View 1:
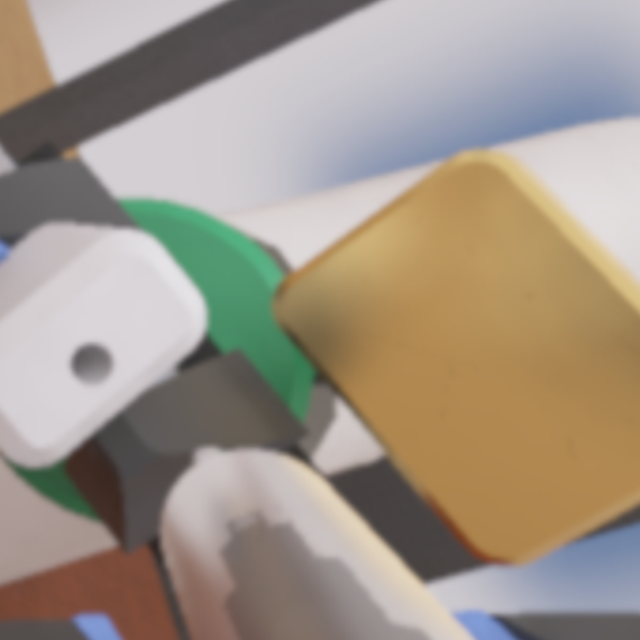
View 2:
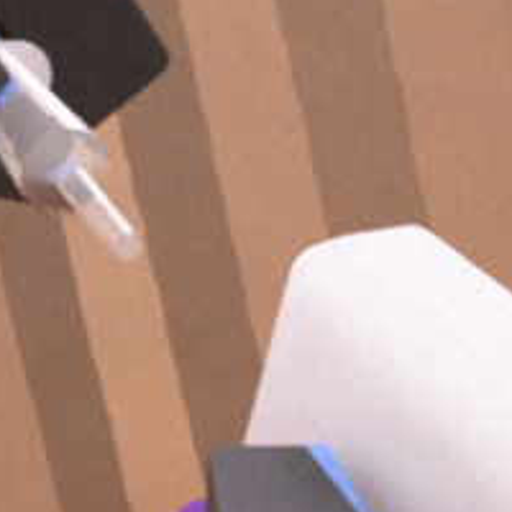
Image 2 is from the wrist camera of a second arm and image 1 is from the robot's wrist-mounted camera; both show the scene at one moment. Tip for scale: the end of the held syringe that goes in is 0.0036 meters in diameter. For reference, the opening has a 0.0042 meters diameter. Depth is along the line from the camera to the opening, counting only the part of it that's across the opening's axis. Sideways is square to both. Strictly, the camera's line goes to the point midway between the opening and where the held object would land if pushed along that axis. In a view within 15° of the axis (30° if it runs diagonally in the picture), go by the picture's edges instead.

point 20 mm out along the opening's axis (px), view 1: (172, 396)
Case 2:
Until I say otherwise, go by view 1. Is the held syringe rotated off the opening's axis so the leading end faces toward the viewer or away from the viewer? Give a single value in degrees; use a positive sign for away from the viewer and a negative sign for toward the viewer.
+15
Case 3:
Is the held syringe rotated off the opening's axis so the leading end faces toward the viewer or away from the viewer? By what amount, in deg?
away, 15°
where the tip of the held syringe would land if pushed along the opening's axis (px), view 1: (130, 425)
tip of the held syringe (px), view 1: (210, 464)
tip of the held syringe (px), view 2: (127, 247)
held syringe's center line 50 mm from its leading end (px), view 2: (24, 121)
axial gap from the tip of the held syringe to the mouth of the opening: 18.6 mm
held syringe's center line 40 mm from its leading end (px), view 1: (297, 610)
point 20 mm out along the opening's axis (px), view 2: (183, 222)
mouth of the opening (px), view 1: (92, 364)
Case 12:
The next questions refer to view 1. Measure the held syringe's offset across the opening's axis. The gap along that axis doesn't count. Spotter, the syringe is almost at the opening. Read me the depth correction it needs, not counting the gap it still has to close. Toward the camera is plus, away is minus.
+5.7 mm
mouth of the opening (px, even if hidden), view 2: (304, 350)
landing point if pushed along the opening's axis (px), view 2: (231, 374)
